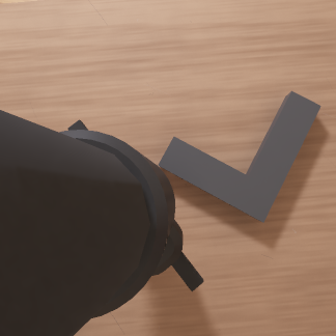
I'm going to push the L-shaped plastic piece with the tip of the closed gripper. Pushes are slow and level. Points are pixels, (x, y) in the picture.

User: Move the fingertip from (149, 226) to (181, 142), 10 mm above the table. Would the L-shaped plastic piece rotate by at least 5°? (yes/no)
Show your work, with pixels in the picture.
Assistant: In the picture, it goes mostly up.
The center of mass is at (247, 161).
The push's line passes left of the center of mass.
Pushing up, left of the center of mass, turns it clockwise.
Answer: yes
